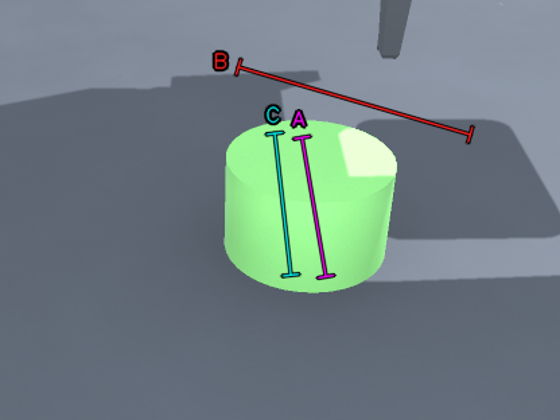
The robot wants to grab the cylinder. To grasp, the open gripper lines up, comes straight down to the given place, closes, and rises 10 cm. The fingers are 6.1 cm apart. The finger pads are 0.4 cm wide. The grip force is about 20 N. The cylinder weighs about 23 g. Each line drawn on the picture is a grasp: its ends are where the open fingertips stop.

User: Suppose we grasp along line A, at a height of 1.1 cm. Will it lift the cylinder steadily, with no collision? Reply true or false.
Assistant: true
